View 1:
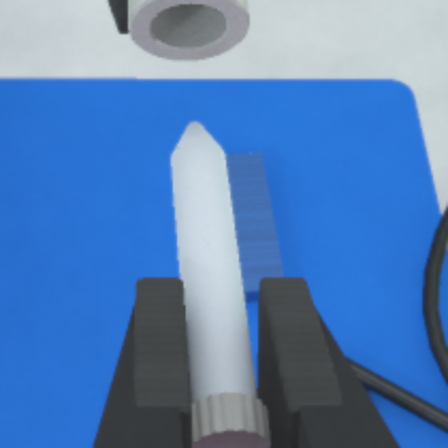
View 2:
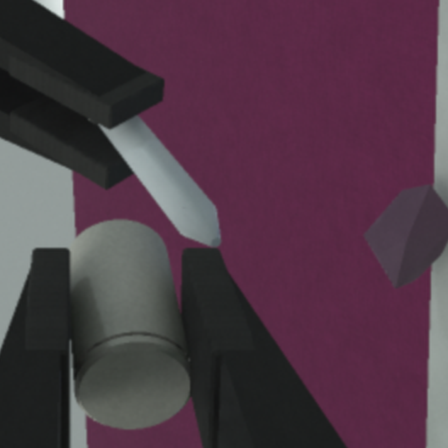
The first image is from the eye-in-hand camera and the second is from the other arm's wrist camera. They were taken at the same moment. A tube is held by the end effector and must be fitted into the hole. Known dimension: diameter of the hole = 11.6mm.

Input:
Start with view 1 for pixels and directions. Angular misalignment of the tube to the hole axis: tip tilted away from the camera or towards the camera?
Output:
away
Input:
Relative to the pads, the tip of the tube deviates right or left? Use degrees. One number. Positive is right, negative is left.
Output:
-2
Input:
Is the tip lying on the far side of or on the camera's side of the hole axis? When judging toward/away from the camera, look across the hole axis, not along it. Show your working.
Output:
View 1: tip at (194, 126), hole at (189, 28)
View 2: tip at (216, 242), hole at (116, 259)
Let g be the gap along the axis, d the offset away from view 1's camera, and s the offset to the right in view 1
s ≈ 0.0 mm
In view 1 it looks 16.2 mm out along the axis: 0.81 g + 0.59 d = 16.2
In view 2 it looks 19.1 mm across the axis (right is positive): 0.98 d - 0.21 s = 19.1
Solving: g = 5.8 mm, d = 19.5 mm
=> far side
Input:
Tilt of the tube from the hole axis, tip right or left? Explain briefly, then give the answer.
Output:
Tip at (194, 126)
50 mm back along its center line: (222, 383)
If it were straight, that would be at (211, 435)
The difference has a component of 12.6 px right
At about 7.46 px/mm, that's 12.6 / 7.46 = 1.7 mm
Its rear end leans asin(1.7 / 50) = 2° that way, so its tip points left
=> left
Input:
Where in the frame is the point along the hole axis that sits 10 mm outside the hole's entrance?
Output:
(192, 82)
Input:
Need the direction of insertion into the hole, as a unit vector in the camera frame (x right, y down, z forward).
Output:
[-0.04, -0.82, 0.57]
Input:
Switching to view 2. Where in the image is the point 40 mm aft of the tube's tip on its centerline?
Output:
(132, 137)
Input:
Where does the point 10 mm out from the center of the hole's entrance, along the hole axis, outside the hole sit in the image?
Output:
(112, 225)
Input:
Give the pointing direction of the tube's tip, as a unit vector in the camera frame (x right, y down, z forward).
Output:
[0.34, 0.43, -0.83]
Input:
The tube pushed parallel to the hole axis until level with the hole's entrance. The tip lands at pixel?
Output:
(221, 262)
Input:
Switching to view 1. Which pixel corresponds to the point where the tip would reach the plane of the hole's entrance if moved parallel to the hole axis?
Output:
(192, 97)
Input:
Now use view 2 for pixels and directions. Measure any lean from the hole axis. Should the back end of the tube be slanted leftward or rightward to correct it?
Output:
It should be slanted rightward.
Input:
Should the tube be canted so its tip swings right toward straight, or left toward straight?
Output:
Left
